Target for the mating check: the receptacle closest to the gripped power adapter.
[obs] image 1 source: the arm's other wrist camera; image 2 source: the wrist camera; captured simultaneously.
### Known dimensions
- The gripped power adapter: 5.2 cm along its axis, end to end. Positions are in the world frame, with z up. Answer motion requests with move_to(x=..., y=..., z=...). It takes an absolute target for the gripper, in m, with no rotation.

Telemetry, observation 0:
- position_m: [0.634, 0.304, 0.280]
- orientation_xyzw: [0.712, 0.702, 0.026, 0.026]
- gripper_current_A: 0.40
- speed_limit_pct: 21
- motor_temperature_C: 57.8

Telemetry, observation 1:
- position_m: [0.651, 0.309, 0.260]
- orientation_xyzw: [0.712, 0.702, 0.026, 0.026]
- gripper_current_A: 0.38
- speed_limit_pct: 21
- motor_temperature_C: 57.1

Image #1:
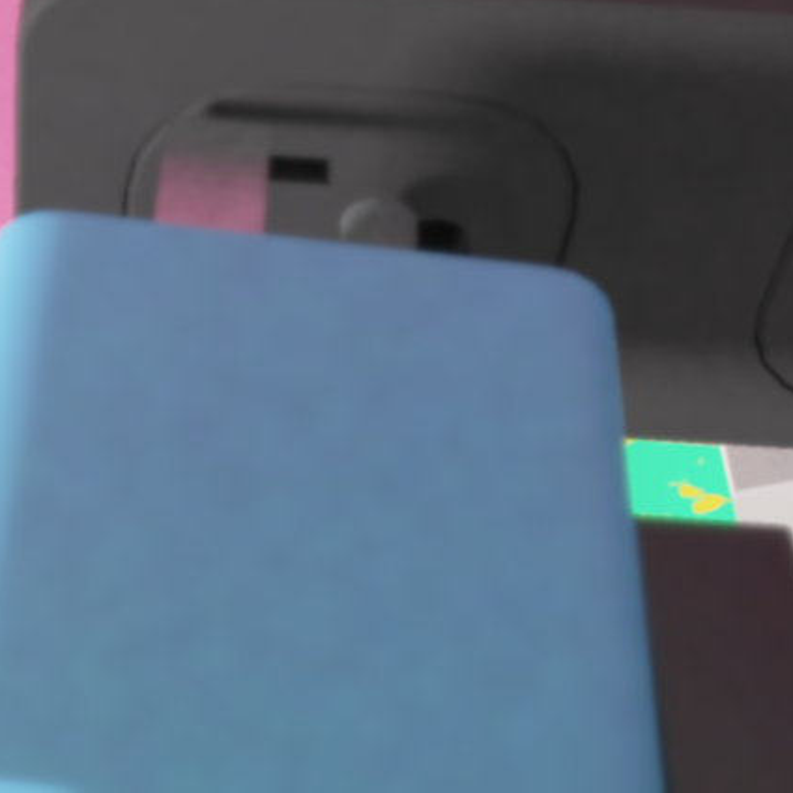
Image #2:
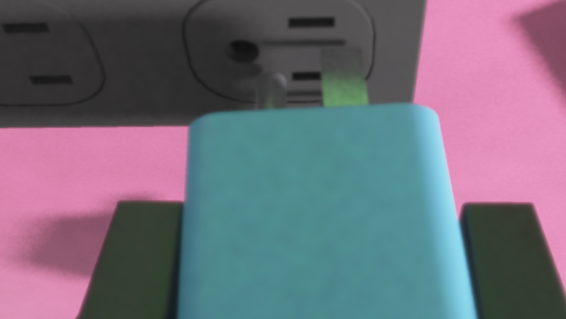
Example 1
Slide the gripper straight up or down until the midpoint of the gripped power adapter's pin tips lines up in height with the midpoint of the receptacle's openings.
move_to(x=0.651, y=0.309, z=0.258)
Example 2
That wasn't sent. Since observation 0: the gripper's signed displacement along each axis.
[0.017, 0.005, -0.020]
